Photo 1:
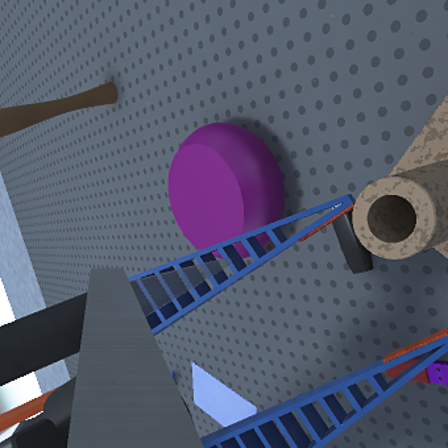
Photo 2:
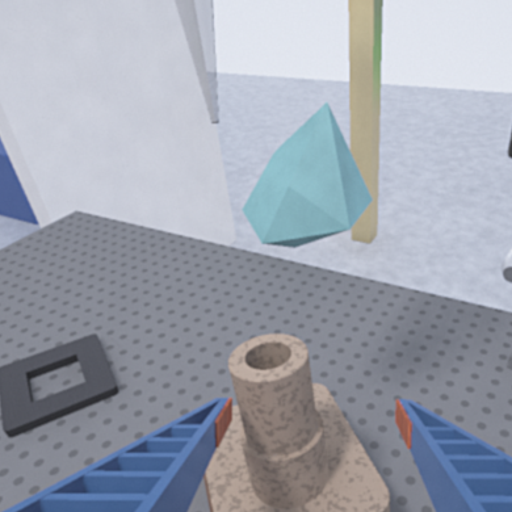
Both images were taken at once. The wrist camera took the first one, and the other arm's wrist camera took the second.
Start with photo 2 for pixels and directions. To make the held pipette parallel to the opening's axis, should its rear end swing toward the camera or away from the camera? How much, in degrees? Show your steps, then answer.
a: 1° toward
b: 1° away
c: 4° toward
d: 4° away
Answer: If it were straight, the held pipette would be seen about 82° from end-on
It's seen about 78° from end-on
Its rear end leans 82 - 78 = 4° toward the camera, so its tip points away from the camera
Final answer: d

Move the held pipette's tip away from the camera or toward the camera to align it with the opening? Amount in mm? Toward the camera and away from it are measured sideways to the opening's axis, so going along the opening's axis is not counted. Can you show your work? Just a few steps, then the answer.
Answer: Photo 2: tip at [215, 122], opening at [268, 355]
Photo 1: tip at [229, 261], opening at [390, 219]
Let g be the gap along the axis, d the offset away from photo 2's camera, and s the offset to the right in photo 2
s ≈ -2.5 mm
In photo 2 it looks 62.3 mm out along the axis: 0.82 g + 0.57 d + 0.01 s = 62.3
In photo 1 it looks 35.6 mm out along the axis: 0.53 g - 0.78 d - 0.34 s = 35.6
Solving: g = 72.7 mm, d = 4.8 mm
Final answer: toward, 4.8 mm

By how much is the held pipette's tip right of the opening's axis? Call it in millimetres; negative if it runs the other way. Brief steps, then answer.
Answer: Tip at [215, 122], opening at [268, 355]
Gap along the axis ≈ 72.6 mm
Pushed straight in, it lands at [259, 349]
Its miss has a component of 7.6 px left
Scale that way ≈ 3.01 px/mm
Offset = 7.6 / 3.01 = 2.5 mm
Final answer: -2.5
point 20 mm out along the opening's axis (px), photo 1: [352, 233]
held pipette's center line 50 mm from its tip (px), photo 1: [59, 331]
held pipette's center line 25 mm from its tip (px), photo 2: [195, 9]
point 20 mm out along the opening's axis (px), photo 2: [258, 303]
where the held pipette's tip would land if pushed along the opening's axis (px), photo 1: [395, 203]
